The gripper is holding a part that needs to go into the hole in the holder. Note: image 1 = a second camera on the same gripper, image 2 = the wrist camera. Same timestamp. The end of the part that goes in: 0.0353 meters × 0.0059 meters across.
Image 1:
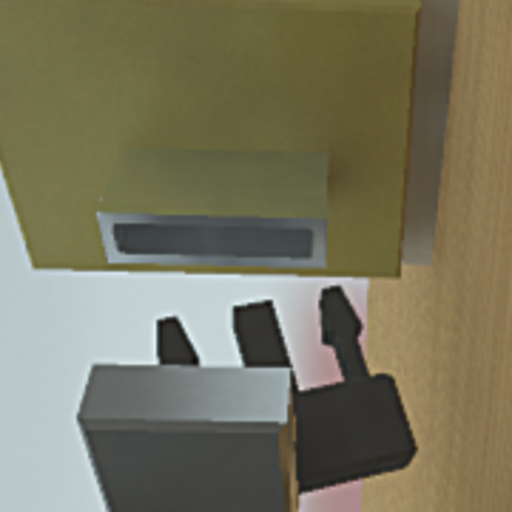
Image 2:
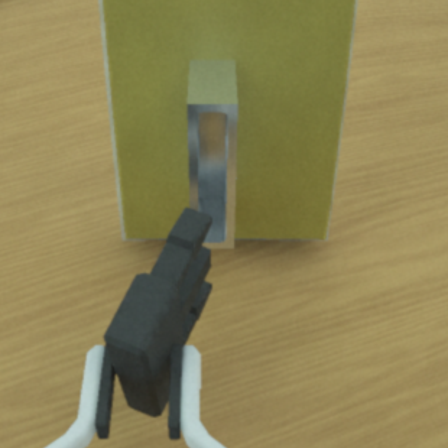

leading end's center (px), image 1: [250, 309]
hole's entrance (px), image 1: [214, 241]
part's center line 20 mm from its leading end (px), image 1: [281, 415]
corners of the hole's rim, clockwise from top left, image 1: [110, 222], [314, 228], [314, 258], [117, 253]
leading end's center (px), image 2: [199, 252]
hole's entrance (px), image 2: [212, 181]
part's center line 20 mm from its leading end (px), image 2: [160, 329]
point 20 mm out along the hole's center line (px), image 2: [212, 237]
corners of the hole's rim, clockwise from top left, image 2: [196, 112], [227, 112], [225, 242], [199, 242]
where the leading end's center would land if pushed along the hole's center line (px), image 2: [200, 208]
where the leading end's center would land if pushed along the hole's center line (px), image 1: [258, 255]

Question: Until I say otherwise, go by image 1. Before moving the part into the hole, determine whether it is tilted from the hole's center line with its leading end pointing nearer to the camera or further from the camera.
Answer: nearer

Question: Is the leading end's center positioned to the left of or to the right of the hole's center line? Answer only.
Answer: right

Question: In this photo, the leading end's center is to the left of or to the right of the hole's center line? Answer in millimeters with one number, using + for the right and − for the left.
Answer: 8.1

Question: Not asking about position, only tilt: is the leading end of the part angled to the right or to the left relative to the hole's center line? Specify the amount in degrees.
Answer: 22° left

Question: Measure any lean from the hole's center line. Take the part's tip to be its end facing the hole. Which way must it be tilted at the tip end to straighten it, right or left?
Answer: right

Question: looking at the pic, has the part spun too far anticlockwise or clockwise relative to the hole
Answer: clockwise

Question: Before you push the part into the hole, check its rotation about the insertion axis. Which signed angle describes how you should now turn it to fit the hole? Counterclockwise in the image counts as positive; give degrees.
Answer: +4°

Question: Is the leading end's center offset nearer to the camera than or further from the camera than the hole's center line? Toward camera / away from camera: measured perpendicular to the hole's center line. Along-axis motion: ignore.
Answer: further

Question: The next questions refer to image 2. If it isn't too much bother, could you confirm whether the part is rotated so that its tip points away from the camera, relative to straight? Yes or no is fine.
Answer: No

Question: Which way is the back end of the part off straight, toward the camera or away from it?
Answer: Away from the camera, by 19°.
